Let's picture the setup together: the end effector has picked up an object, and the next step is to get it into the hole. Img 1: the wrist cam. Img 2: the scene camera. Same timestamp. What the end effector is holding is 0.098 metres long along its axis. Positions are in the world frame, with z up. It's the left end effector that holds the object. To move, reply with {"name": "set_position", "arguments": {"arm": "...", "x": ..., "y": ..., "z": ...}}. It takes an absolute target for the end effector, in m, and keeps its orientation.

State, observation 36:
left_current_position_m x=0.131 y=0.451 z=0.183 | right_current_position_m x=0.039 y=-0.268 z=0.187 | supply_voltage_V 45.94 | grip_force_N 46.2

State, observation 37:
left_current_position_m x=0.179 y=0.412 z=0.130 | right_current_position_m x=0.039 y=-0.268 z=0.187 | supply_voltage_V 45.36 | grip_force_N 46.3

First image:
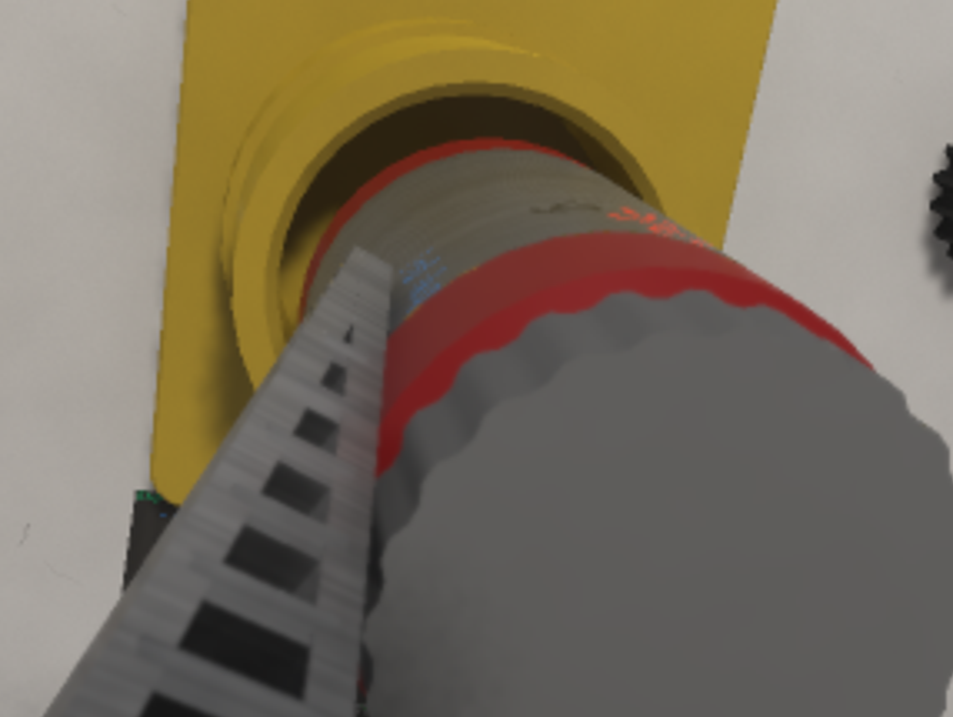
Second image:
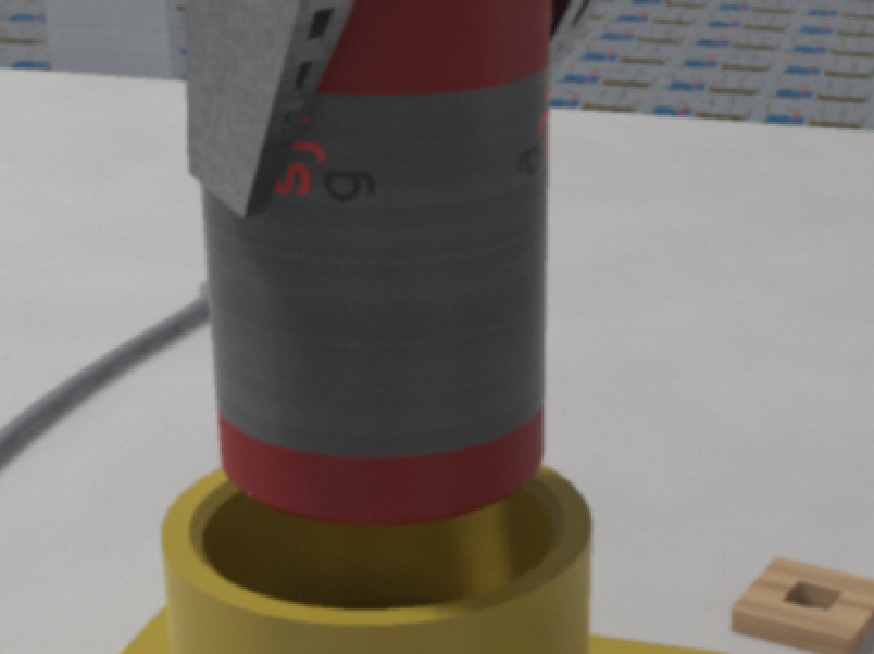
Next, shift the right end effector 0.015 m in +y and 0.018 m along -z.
{"name": "set_position", "arguments": {"arm": "right", "x": 0.039, "y": -0.253, "z": 0.169}}
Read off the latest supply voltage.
45.36 V
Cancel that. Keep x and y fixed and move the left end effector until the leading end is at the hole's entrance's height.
{"name": "set_position", "arguments": {"arm": "left", "x": 0.179, "y": 0.412, "z": 0.118}}
